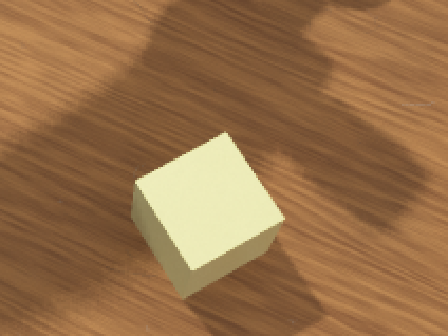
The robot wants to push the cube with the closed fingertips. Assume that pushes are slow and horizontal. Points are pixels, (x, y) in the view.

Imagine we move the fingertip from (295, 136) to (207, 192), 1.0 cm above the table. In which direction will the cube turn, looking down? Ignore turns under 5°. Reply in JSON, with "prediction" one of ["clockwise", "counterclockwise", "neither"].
{"prediction": "counterclockwise"}
